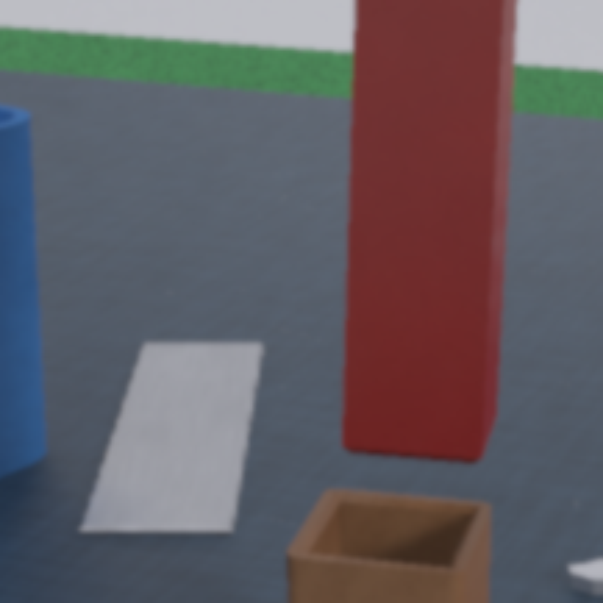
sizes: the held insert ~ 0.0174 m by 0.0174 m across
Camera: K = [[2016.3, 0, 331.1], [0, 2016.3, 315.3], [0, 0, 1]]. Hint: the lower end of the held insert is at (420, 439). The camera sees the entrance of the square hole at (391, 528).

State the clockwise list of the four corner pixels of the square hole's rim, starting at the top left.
(339, 495), (473, 508), (447, 564), (305, 550)
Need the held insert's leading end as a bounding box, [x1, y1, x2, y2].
[351, 416, 487, 464]
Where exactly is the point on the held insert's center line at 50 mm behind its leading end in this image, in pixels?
(436, 47)
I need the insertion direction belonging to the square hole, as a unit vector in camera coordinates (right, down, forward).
[0.00, 0.95, 0.31]
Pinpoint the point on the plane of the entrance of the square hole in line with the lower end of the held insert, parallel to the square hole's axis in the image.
(419, 520)
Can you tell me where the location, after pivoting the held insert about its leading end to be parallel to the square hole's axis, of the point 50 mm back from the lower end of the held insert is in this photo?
(425, 49)
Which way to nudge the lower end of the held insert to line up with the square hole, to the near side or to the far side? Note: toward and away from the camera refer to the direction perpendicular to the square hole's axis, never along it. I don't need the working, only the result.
near side
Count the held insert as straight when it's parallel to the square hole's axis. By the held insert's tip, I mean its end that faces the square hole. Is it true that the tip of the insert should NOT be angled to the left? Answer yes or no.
yes
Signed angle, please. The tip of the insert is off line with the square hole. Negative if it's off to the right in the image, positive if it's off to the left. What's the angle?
2°
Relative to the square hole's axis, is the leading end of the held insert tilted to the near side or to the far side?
near side
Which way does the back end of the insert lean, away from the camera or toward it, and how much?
Away from the camera, 3 degrees.
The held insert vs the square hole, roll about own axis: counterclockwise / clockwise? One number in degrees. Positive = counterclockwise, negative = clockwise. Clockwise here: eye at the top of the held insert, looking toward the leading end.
3
